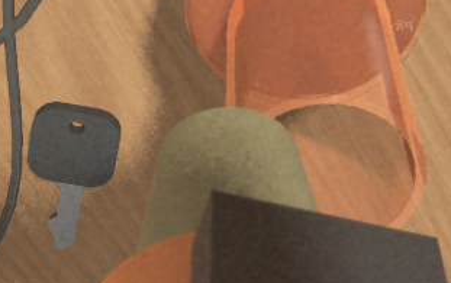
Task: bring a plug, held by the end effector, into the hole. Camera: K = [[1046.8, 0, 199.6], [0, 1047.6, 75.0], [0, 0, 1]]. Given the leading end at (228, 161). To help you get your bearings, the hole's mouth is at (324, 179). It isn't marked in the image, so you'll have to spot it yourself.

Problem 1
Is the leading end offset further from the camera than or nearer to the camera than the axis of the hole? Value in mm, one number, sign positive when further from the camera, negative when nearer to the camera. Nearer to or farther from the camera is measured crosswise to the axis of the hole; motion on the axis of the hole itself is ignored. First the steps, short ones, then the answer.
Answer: Leading end at (228, 161), hole at (324, 179)
Gap along the axis ≈ 2.3 mm
Pushed straight in, it lands at (228, 151)
Its miss has a component of 32.1 px nearer to the camera
Scale that way ≈ 5.79 px/mm
Offset = 32.1 / 5.79 = 5.5 mm
So: -5.5
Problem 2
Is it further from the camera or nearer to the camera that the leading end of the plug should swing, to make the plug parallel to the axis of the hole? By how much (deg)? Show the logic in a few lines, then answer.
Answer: Leading end at (228, 161)
10 mm back along its center line: (230, 214)
If it were straight, that would be at (227, 207)
The difference has a component of 7.7 px further from the camera
At about 6.11 px/mm, that's 7.7 / 6.11 = 1.3 mm
Its rear end leans asin(1.3 / 10) = 7° that way, so its leading end points nearer to the camera
So: further, 7°
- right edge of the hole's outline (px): (415, 175)
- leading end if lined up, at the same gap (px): (326, 189)
